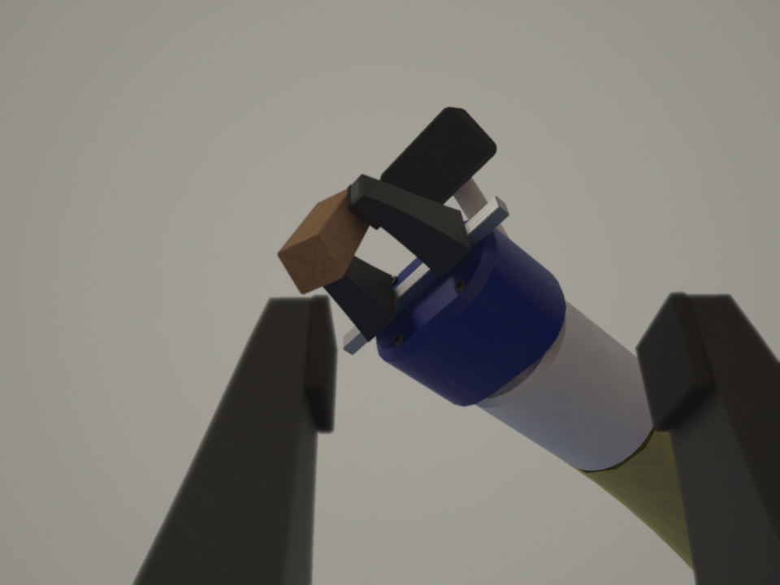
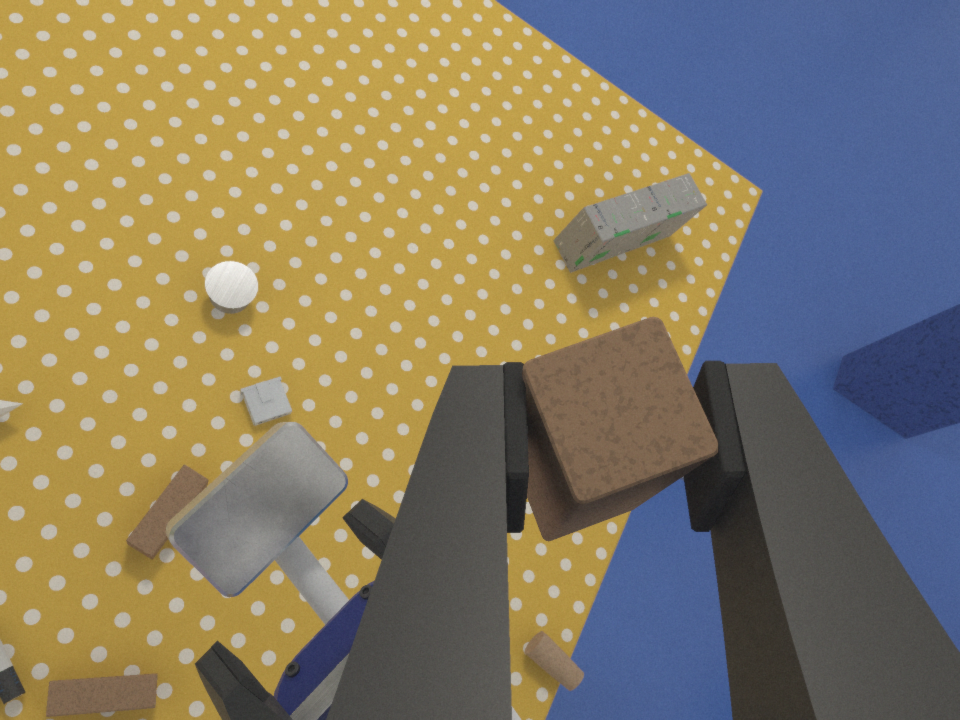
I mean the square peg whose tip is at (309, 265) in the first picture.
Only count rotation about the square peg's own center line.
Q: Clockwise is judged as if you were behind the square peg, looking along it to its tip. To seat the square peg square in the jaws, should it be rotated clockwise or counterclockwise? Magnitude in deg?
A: clockwise, 20°
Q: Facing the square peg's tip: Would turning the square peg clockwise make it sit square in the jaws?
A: no
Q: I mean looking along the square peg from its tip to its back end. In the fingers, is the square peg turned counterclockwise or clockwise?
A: clockwise
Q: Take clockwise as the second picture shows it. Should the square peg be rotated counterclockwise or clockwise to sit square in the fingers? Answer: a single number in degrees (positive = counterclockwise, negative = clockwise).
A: -20
